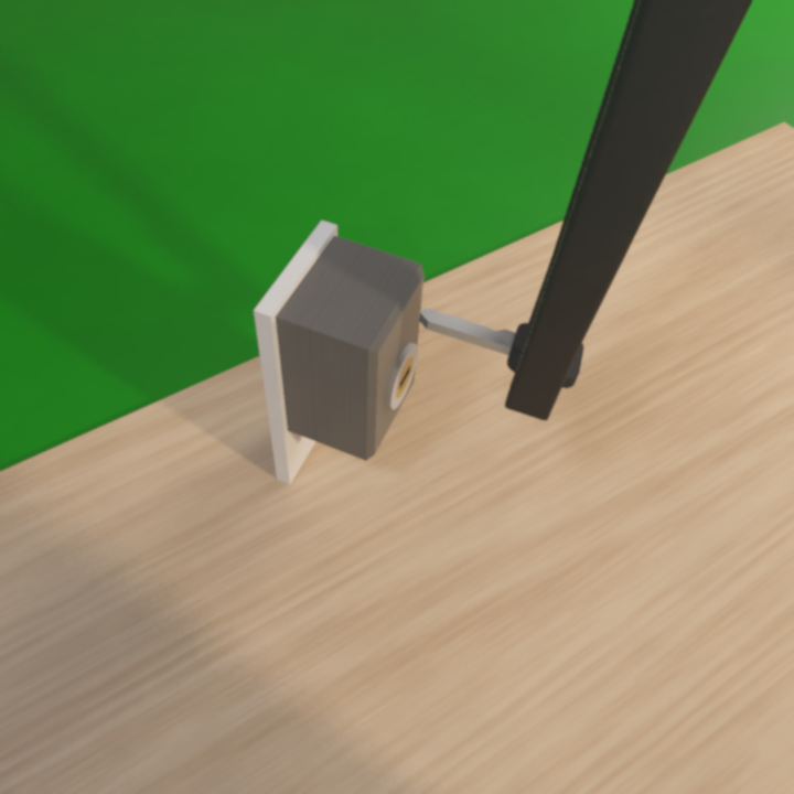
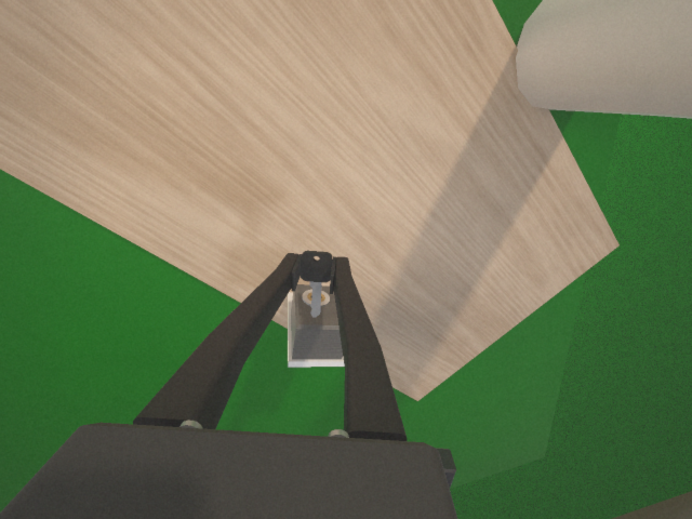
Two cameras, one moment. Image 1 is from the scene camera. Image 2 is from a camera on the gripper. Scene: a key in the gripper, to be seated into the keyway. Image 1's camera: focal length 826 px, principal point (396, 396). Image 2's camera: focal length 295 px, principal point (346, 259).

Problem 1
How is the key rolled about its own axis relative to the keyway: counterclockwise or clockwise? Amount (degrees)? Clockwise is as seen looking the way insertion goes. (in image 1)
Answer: Clockwise, 11°

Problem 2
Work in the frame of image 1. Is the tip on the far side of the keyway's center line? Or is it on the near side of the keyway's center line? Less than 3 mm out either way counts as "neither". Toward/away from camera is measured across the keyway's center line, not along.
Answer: Near side

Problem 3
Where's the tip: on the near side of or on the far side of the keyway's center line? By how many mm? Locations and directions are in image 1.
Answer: Near side, 17 mm

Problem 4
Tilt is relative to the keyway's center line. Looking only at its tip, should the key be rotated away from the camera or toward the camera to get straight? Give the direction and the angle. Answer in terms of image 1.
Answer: Away from the camera, 7°

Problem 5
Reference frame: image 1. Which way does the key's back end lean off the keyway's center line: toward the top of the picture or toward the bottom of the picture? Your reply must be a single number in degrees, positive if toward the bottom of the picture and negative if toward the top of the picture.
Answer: -1
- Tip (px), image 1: (420, 314)
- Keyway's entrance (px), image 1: (404, 377)
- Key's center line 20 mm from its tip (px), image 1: (489, 336)
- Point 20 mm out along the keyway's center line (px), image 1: (467, 399)
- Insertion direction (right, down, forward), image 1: [-0.92, -0.33, 0.21]
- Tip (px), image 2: (314, 316)
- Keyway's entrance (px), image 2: (316, 297)
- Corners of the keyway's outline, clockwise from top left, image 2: (310, 295), (321, 296), (321, 298), (311, 298)
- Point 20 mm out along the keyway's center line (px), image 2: (320, 274)
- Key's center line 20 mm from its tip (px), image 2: (315, 289)
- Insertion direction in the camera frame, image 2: [-0.18, 0.88, 0.45]
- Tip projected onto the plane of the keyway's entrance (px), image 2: (314, 318)
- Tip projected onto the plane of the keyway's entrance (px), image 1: (414, 312)

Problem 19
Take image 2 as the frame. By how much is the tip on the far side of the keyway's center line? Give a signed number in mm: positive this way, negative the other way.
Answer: -25

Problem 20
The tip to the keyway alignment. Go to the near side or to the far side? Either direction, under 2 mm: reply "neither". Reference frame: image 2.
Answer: Far side

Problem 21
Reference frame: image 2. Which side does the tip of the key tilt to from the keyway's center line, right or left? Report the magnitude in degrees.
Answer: Right, 6°

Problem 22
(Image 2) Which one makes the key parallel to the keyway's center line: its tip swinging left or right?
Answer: Left
